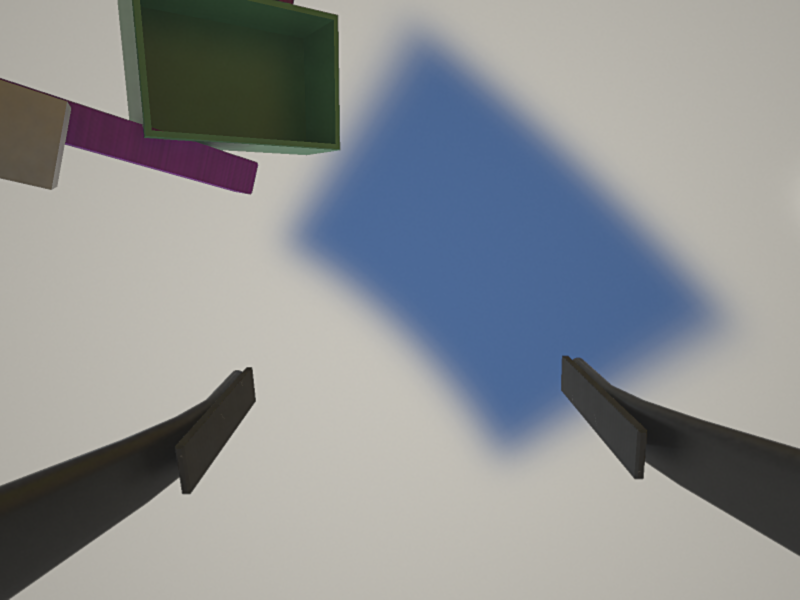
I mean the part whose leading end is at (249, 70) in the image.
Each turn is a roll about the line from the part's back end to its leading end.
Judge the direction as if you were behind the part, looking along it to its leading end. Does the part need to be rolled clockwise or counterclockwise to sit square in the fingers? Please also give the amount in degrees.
15° counterclockwise
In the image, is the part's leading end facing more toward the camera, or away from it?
toward
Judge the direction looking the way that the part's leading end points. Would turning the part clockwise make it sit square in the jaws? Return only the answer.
no
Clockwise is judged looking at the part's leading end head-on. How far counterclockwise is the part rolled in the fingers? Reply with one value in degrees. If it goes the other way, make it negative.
+15
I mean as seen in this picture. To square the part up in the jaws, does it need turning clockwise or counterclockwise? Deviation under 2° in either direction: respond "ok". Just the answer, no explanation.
clockwise
